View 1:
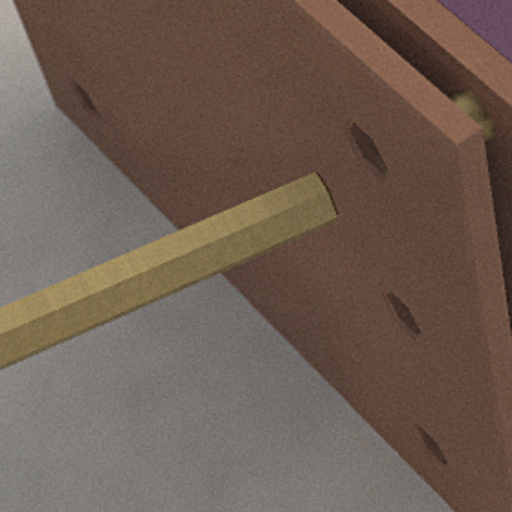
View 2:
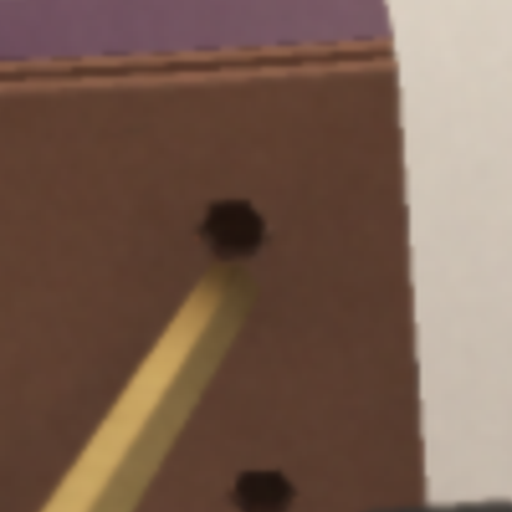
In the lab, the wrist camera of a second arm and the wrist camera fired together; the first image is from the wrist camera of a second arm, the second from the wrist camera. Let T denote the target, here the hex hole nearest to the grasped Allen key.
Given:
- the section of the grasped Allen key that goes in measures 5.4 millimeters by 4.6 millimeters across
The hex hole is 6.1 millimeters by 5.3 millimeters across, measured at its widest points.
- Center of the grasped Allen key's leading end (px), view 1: (328, 195)
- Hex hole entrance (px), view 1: (365, 150)
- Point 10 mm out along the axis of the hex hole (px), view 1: (276, 210)
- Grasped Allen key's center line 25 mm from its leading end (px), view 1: (66, 310)
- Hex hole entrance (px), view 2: (233, 233)
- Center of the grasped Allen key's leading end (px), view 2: (231, 287)
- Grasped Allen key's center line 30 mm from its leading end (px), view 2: (117, 468)
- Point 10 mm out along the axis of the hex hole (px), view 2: (229, 281)
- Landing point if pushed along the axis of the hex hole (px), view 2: (233, 265)
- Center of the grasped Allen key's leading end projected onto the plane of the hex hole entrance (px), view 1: (368, 169)
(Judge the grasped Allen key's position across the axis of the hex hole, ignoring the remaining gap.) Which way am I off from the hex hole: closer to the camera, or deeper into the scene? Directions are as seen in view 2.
Deeper into the scene.
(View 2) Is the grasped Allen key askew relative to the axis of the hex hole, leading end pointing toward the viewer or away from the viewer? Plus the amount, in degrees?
Toward, 2°
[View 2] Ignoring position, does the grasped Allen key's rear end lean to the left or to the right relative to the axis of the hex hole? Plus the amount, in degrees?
Left, 12°
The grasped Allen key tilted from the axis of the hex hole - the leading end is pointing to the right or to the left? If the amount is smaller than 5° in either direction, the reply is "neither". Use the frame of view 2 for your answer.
Right
